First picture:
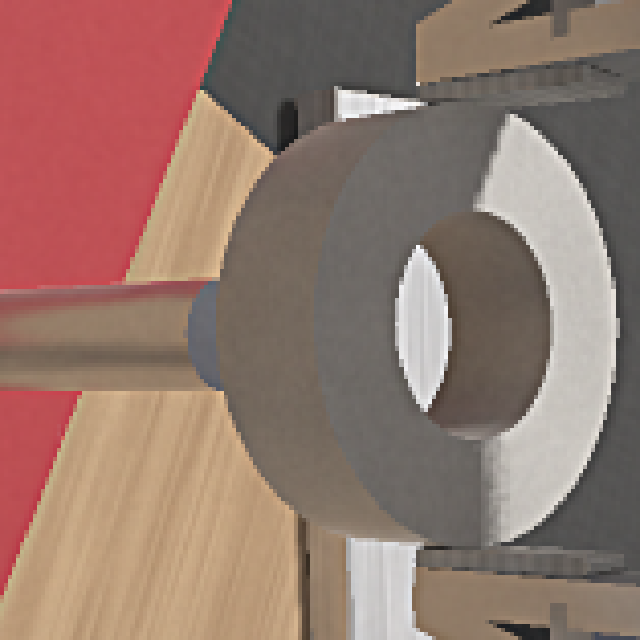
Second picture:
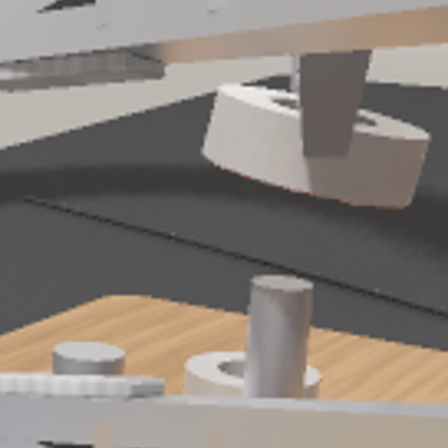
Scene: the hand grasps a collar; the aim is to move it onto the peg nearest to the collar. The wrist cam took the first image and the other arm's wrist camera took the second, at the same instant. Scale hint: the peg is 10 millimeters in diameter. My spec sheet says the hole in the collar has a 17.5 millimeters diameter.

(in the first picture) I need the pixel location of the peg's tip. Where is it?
(223, 335)
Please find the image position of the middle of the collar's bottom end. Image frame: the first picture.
(375, 329)
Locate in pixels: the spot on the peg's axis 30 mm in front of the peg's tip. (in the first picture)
(520, 326)
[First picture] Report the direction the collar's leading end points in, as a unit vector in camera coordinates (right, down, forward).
[-0.66, 0.00, 0.76]
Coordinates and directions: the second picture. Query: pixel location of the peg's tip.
(282, 282)
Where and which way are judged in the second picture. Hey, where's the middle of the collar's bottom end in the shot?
(304, 177)
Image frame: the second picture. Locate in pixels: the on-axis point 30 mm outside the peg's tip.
(298, 101)
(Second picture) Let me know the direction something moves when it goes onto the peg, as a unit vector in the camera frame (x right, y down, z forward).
[-0.02, 0.97, 0.24]
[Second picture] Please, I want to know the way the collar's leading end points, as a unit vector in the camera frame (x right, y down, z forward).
[-0.19, 0.94, 0.28]
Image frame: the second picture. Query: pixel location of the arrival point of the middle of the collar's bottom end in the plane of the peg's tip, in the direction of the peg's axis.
(295, 283)
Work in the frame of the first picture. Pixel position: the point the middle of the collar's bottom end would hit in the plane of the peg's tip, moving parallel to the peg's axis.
(209, 334)
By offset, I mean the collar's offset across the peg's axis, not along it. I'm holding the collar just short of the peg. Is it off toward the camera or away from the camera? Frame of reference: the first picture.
It's off toward the camera.
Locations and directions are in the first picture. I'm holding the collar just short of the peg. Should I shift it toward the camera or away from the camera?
I should shift it away from the camera.
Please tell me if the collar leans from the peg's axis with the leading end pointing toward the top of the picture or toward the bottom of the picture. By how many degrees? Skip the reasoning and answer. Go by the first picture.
0°
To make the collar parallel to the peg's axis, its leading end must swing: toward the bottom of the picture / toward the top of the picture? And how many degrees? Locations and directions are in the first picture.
0°
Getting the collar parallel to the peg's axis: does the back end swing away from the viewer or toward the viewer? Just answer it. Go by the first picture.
away
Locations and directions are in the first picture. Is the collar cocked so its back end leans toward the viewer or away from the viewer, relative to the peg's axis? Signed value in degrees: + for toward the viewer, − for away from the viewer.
10
